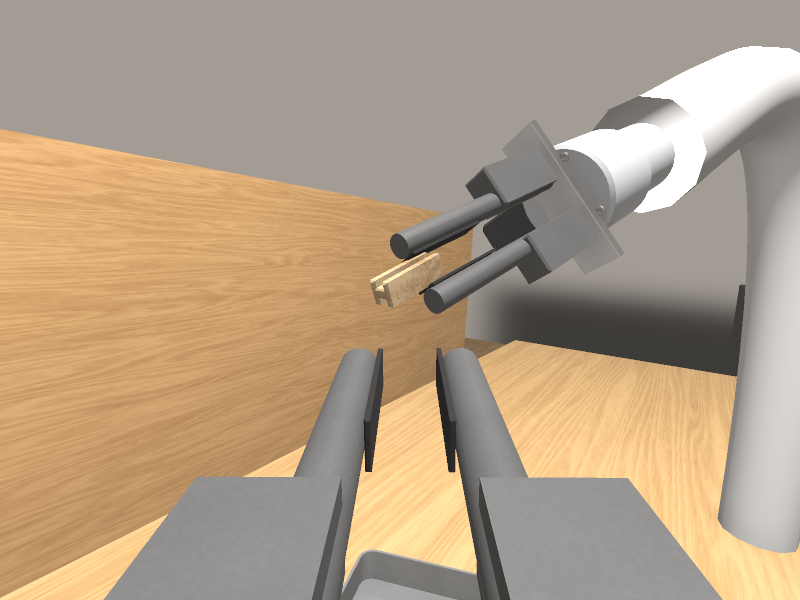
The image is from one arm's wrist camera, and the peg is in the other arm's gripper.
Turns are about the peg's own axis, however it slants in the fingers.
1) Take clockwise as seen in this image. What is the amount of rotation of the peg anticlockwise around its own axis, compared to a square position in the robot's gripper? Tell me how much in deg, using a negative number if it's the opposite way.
-31.4
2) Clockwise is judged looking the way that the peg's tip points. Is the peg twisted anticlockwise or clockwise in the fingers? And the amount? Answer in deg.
anticlockwise, 31.4°
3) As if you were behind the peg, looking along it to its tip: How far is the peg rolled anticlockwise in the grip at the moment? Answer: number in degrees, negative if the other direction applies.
31.4
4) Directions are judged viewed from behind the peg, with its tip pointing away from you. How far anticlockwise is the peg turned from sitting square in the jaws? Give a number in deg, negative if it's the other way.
31.4
